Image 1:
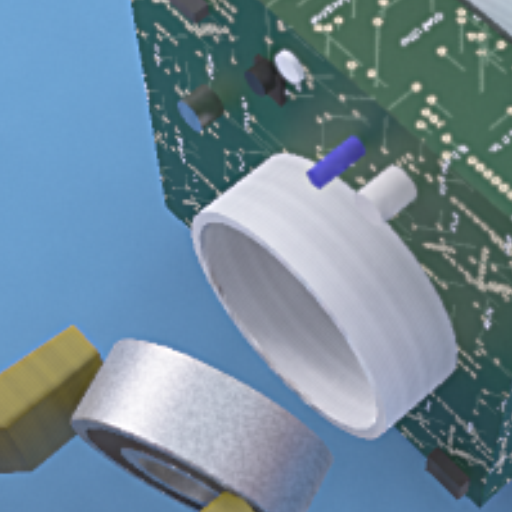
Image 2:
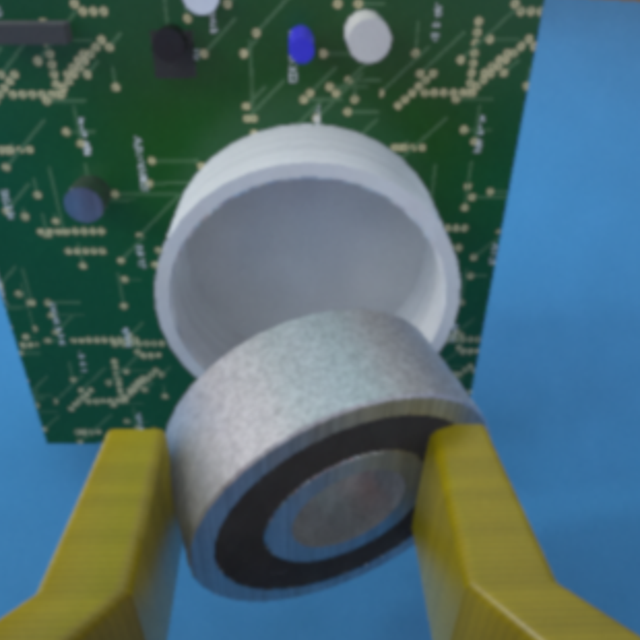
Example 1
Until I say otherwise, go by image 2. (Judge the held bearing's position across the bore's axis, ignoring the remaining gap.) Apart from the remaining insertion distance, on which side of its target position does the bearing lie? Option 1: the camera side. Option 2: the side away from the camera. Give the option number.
2

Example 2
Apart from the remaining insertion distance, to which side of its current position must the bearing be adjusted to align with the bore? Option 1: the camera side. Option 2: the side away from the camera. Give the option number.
1

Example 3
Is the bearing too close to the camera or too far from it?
Too far

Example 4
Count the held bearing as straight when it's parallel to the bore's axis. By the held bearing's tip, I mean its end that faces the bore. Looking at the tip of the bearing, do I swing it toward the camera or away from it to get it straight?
Away

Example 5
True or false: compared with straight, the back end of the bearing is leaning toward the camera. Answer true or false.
false

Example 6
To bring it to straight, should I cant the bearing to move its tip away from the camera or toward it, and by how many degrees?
Tip away from the camera, 8°

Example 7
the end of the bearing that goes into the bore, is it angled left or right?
left

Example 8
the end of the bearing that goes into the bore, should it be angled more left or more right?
right
